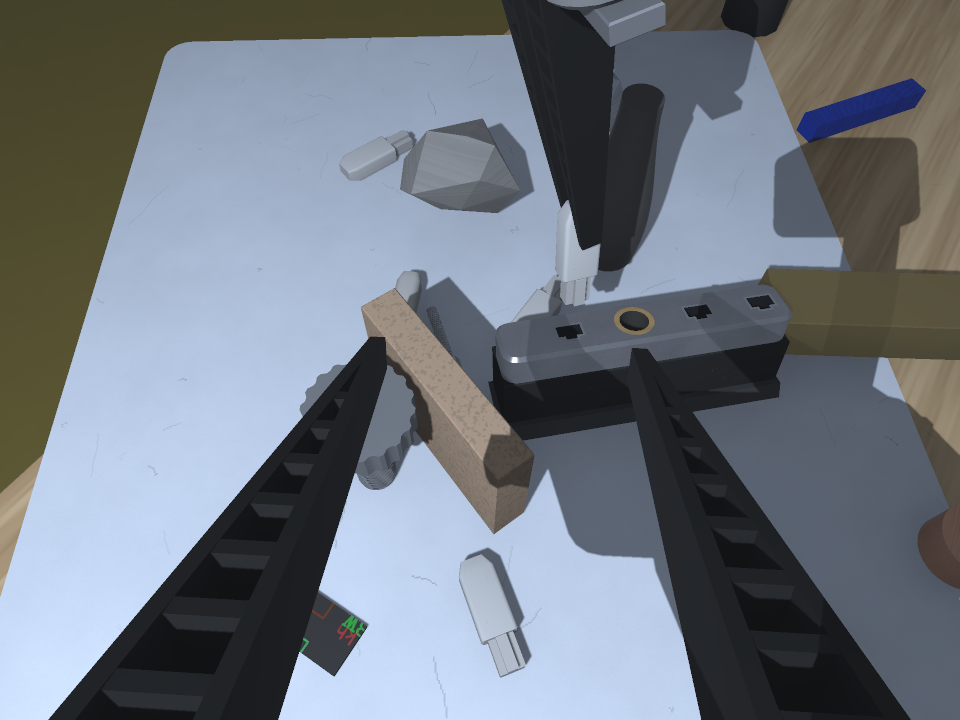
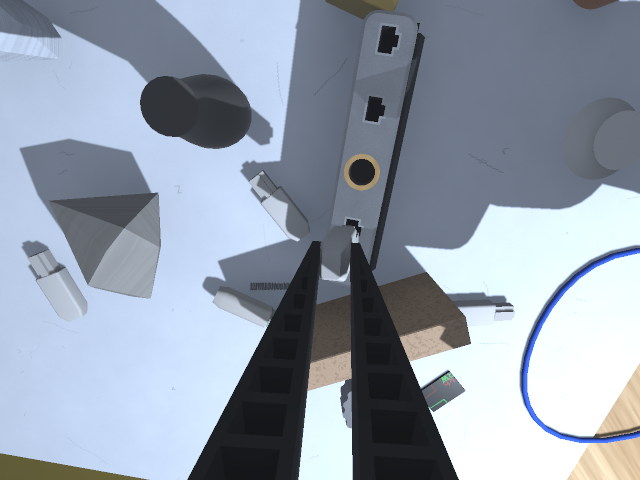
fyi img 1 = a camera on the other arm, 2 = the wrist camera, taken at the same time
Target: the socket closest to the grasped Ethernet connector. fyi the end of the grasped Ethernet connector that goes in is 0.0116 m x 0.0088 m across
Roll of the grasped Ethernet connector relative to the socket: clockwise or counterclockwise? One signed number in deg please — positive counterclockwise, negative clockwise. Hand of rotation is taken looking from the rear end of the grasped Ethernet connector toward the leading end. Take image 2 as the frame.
+7
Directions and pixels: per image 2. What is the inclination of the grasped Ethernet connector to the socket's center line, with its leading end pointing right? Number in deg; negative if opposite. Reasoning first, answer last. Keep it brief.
Leading end at [347, 236]
50 mm back along its center line: [331, 265]
If it were straight, that would be at [336, 266]
The difference has a component of 5.0 px left
At about 2.5 px/mm, that's 5.0 / 2.5 = 2.0 mm
Its rear end leans asin(2.0 / 50) = 2° that way, so its leading end points right
Final answer: +2
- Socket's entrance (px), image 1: [569, 330]
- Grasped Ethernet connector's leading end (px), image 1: [574, 298]
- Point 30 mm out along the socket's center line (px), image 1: [573, 282]
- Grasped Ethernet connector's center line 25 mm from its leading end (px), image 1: [577, 253]
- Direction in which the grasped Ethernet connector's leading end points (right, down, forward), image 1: [0.04, 0.72, 0.70]
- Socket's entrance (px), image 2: [350, 229]
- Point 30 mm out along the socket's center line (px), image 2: [345, 243]
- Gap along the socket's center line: 20.5 mm
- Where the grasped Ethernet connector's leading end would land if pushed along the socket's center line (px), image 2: [351, 227]
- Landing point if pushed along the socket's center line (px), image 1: [571, 330]
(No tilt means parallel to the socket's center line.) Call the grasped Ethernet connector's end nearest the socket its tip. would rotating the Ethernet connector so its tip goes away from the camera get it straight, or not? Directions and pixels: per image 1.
yes
